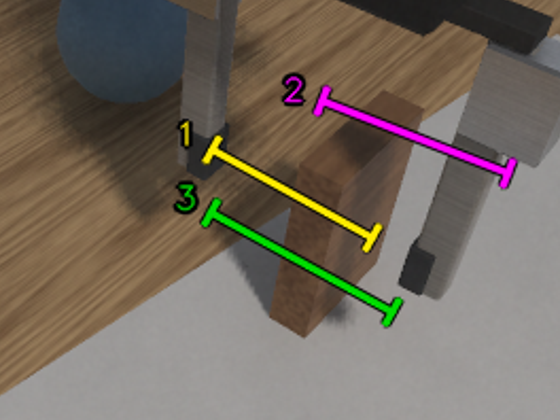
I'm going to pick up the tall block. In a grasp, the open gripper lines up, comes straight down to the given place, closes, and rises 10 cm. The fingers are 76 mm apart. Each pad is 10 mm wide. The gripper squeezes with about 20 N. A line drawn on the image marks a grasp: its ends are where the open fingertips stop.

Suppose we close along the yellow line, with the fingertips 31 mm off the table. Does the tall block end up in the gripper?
Yes
